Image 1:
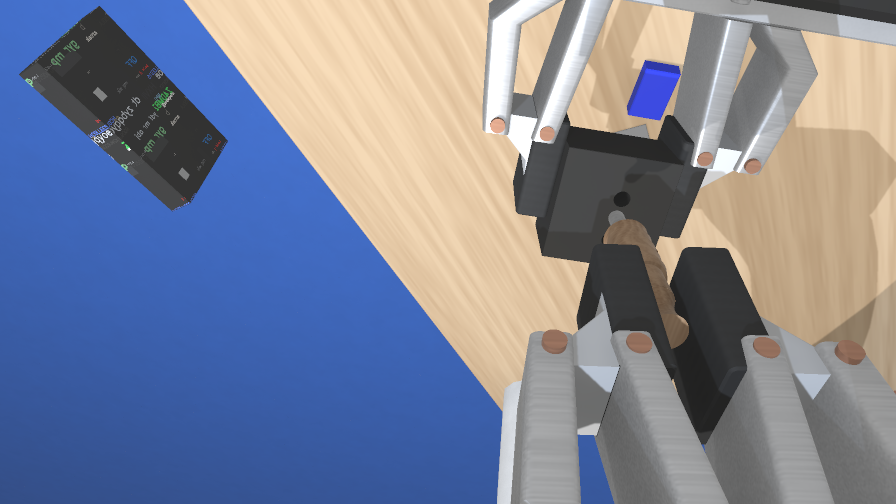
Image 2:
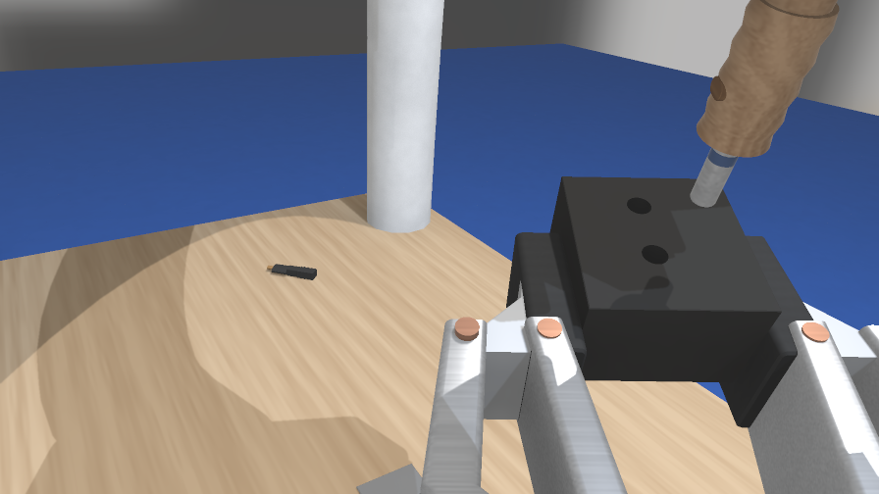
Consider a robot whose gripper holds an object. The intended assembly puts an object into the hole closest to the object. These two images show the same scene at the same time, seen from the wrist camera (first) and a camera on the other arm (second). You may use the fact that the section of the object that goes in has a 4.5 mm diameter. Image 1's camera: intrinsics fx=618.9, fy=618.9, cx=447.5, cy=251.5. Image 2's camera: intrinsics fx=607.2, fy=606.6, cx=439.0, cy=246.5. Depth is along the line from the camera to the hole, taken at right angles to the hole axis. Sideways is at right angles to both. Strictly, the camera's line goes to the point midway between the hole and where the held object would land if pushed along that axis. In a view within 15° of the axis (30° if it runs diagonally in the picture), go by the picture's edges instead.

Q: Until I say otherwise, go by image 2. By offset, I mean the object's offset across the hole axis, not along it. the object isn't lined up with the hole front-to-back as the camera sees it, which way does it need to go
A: forward, toward the camera
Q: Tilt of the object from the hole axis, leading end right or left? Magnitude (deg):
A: Left, 1°
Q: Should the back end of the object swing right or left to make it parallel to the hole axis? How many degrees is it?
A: Left, 1°
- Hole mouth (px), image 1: [622, 199]
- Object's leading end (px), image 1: [616, 217]
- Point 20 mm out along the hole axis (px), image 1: [637, 227]
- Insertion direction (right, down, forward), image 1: [0.04, -0.46, 0.89]
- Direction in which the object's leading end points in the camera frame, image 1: [0.06, -0.46, 0.89]
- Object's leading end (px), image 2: [702, 199]
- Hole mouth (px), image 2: [655, 254]
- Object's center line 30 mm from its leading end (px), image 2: [776, 43]
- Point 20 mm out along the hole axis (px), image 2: [687, 175]
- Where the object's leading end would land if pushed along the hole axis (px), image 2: [678, 253]
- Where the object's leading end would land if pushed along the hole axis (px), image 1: [606, 198]
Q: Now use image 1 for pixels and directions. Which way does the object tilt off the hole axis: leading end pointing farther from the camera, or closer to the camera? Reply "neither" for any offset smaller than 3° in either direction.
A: neither
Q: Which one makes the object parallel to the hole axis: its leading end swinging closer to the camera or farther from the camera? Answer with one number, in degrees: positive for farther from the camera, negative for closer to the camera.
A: -1
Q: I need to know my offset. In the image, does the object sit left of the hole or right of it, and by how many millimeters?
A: Left of it, 3.9 mm
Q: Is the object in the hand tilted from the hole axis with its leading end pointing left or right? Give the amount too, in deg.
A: Right, 1°
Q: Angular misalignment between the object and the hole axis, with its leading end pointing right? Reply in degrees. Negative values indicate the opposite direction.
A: 1
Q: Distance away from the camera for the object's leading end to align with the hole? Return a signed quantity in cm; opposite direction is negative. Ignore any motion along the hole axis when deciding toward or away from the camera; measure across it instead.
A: 0.27
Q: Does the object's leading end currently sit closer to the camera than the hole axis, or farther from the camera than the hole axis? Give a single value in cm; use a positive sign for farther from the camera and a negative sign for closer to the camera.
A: -0.27
